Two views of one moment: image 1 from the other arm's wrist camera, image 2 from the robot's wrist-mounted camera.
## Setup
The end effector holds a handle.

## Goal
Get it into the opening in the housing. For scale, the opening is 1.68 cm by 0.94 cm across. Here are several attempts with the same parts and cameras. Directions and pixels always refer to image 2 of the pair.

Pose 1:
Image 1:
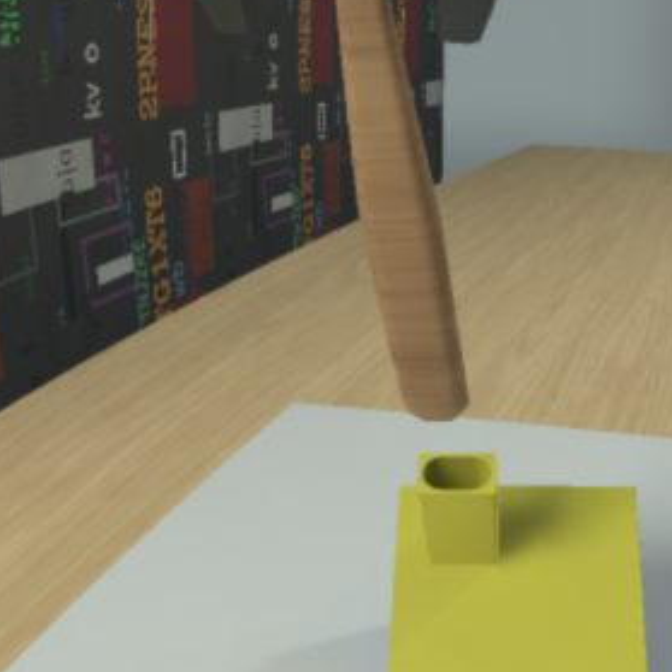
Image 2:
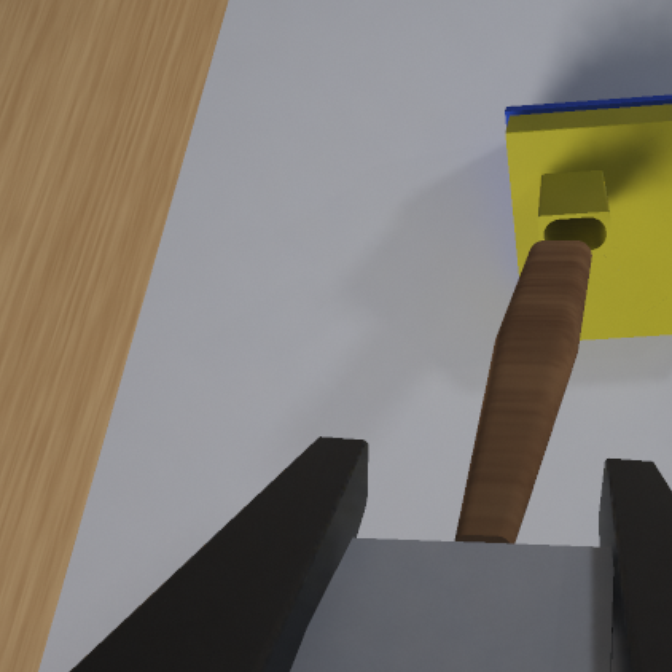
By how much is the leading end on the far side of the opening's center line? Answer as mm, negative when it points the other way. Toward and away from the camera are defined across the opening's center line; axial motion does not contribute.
-4

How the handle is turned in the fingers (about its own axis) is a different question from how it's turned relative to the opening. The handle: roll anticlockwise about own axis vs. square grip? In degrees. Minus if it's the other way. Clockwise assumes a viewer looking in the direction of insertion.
6

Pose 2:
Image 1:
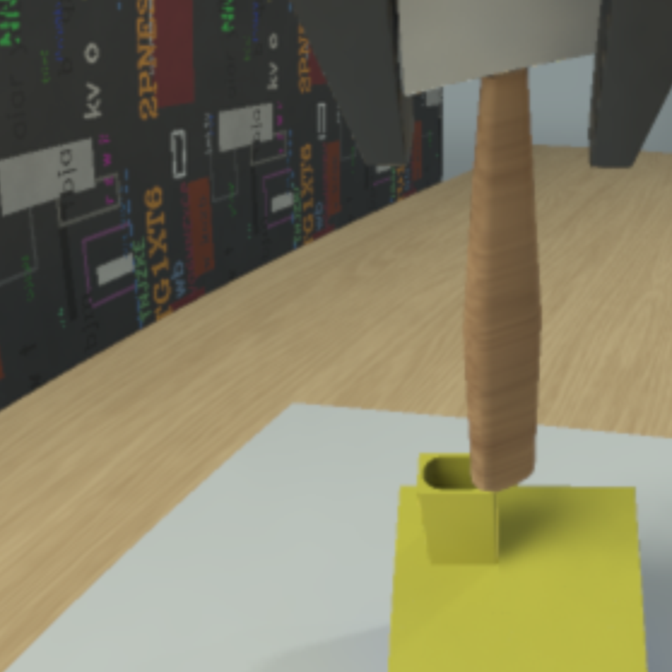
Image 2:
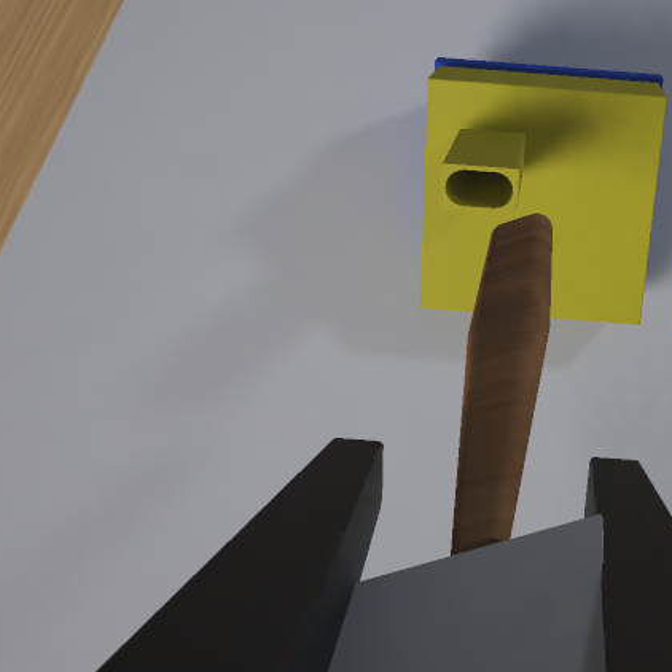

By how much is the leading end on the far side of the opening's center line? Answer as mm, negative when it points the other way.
5

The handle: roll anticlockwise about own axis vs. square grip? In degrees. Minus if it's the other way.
24
